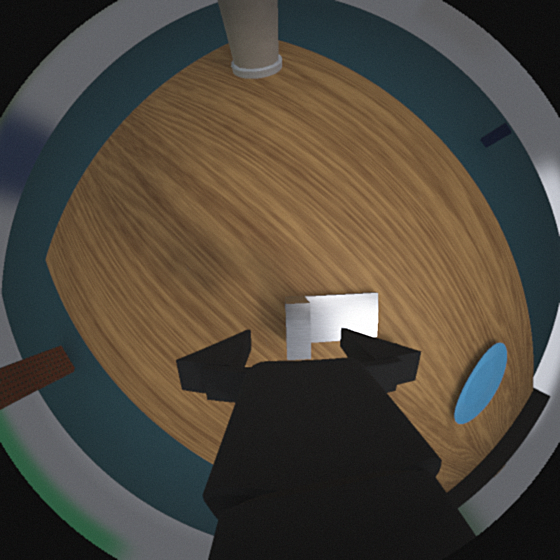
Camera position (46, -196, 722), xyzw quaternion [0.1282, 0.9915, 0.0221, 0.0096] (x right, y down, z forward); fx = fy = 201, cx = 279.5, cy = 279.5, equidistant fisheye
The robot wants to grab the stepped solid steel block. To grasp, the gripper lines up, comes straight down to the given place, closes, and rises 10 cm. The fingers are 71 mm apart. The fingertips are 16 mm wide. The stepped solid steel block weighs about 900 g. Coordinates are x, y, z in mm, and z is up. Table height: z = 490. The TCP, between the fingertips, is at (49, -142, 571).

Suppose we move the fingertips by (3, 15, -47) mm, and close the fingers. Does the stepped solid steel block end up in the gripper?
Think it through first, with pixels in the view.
Open fingertips: (260, 338) and (328, 336)
Their height above the table: 34 mm
Way in: clear.
The fingers overlap it by 20 mm from their tips.
Width at the pads: 22 mm
Once gripped, the pads press on it head-on.
Weight: about 900 g
Center of mass: (317, 321), 27 mm horizontally from the middle of where it's gripped
The pads can hold that.
Answer: Yes

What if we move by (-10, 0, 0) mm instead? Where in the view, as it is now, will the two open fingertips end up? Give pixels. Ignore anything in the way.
(263, 336) and (351, 333)

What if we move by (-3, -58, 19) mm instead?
(228, 266) and (335, 265)
